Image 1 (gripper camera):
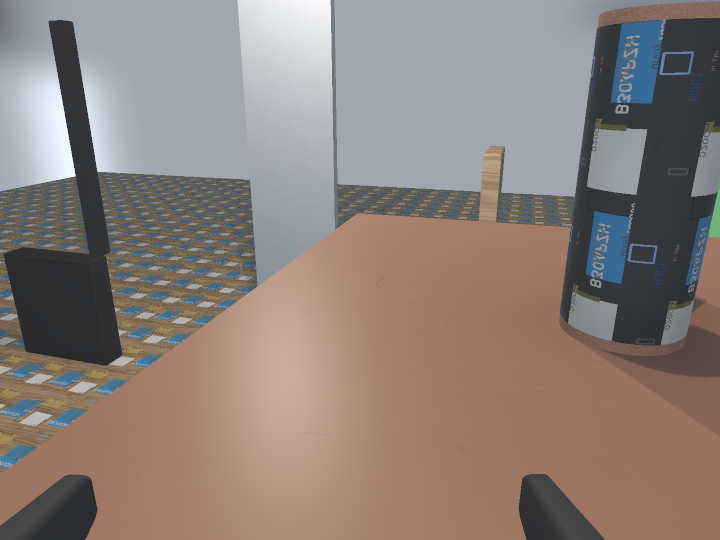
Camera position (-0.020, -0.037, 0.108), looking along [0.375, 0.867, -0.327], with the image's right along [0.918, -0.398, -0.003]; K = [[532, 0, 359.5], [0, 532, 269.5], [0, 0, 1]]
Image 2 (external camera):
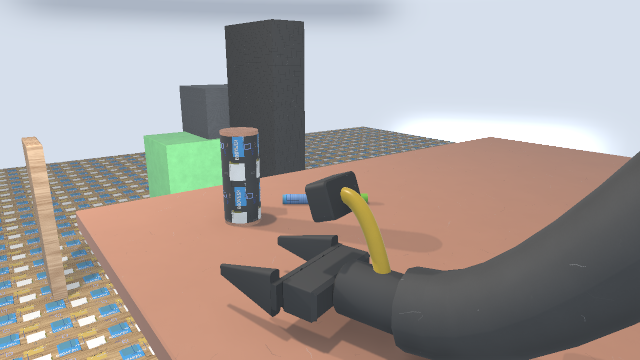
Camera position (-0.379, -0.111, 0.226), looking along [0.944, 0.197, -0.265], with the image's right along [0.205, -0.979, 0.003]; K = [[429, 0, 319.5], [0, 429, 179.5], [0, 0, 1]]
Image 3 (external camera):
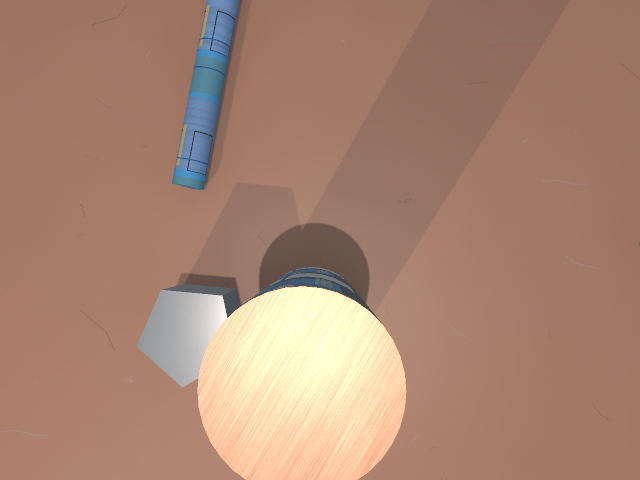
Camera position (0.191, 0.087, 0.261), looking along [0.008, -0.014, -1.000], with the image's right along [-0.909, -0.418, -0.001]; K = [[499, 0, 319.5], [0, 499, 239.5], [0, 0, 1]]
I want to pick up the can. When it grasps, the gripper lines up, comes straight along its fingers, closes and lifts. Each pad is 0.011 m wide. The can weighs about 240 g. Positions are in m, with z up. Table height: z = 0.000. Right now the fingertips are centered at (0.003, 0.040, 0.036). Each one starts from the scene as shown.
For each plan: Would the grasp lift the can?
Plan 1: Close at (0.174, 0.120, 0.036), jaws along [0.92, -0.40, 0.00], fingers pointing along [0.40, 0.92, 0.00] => Yes
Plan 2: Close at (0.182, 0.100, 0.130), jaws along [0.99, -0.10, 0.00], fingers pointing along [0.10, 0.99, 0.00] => No
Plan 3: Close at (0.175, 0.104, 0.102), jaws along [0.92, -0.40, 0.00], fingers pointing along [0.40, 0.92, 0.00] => No
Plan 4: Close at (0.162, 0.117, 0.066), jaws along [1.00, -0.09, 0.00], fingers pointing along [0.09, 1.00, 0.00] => No
